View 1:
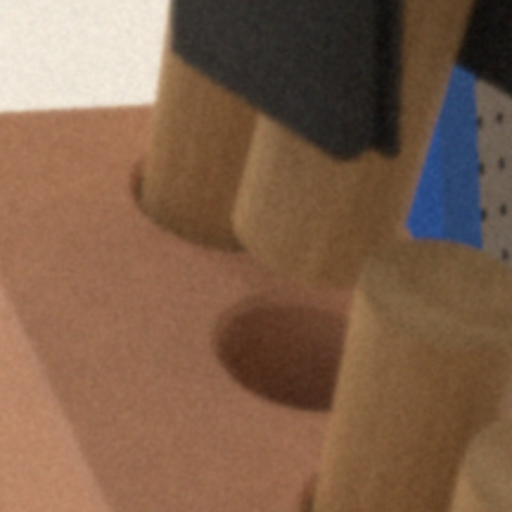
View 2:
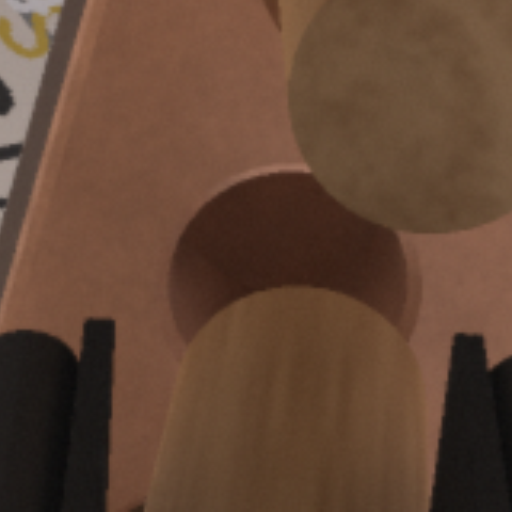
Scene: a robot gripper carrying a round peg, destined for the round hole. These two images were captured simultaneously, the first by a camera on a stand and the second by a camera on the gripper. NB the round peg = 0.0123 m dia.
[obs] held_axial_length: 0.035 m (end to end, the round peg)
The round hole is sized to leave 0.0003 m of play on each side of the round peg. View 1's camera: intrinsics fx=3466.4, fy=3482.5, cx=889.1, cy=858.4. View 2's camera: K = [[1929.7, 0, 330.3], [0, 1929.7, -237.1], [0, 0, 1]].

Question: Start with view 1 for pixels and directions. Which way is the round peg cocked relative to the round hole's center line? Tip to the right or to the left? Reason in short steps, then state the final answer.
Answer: Tip at [314, 237]
10 mm back along its center line: [346, 125]
If it were straight, that would be at [335, 127]
The difference has a component of 10.3 px to the right
At about 13.94 px/mm, that's 10.3 / 13.94 = 0.7 mm
Its tail end leans asin(0.7 / 10) = 4° that way, so its tip points to the left
Answer: Left

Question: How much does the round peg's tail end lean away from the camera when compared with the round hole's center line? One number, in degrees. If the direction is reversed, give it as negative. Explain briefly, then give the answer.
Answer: Tip at [314, 237]
10 mm back along its center line: [346, 125]
If it were straight, that would be at [335, 127]
The difference has a component of 4.9 px further from the camera
At about 7.85 px/mm, that's 4.9 / 7.85 = 0.6 mm
Its tail end leans asin(0.6 / 10) = 3° that way, so its tip points nearer to the camera
Answer: 3

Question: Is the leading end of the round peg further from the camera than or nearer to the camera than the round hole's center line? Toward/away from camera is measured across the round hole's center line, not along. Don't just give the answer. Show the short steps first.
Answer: View 1: tip at [314, 237], round hole at [305, 350]
View 2: tip at [300, 404], round hole at [288, 290]
Let g be the gap along the axis, d the offset away from view 1's camera, and s the offset to the right in view 1
s ≈ -0.9 mm
In view 1 it looks 8.4 mm out along the axis: 0.79 g + 0.61 d = 8.4
In view 2 it looks 0.2 mm across the axis (right is positive): -0.73 d - 0.68 s = 0.2
Solving: g = 10.2 mm, d = 0.6 mm
Answer: Further

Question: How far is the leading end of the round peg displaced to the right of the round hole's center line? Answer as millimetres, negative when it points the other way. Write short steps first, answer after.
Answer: Tip at [314, 237], round hole at [305, 350]
Gap along the axis ≈ 10.1 mm
Pushed straight in, it lands at [294, 343]
Its miss has a component of 12.1 px to the left
Scale that way ≈ 13.24 px/mm
Offset = 12.1 / 13.24 = 0.9 mm
Answer: -0.9
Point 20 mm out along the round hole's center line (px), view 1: [346, 136]
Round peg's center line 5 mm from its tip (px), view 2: [293, 459]
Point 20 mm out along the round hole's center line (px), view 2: [303, 497]
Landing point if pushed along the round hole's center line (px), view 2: [293, 309]
